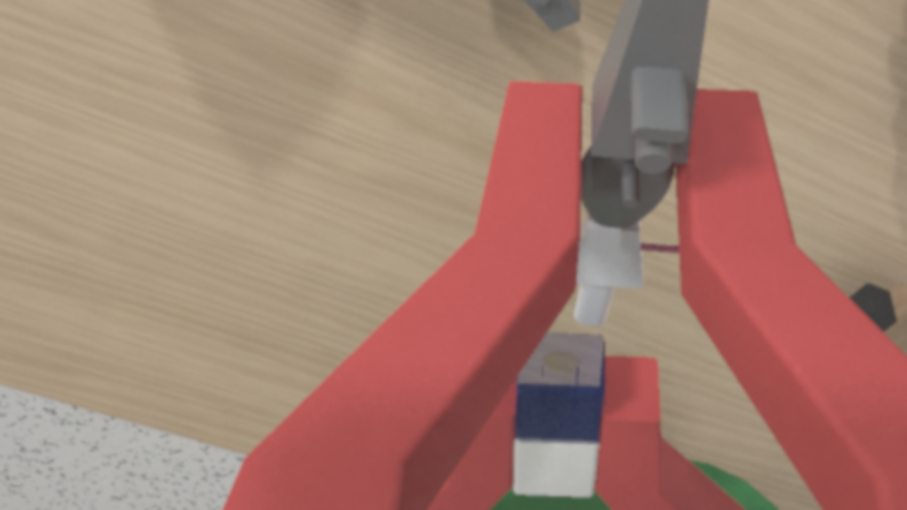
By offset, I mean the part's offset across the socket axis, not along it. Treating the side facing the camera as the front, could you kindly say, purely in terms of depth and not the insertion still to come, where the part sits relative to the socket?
Behind it
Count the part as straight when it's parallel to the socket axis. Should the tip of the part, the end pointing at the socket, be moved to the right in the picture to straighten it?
Yes
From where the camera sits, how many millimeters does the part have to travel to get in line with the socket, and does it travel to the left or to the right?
3.0 mm, to the left
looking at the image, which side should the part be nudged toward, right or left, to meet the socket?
left
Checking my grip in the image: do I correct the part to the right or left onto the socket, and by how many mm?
Left, 3.0 mm
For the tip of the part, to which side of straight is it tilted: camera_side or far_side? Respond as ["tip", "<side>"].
["tip", "far_side"]
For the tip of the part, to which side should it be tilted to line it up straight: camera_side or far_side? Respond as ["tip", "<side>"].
["tip", "camera_side"]
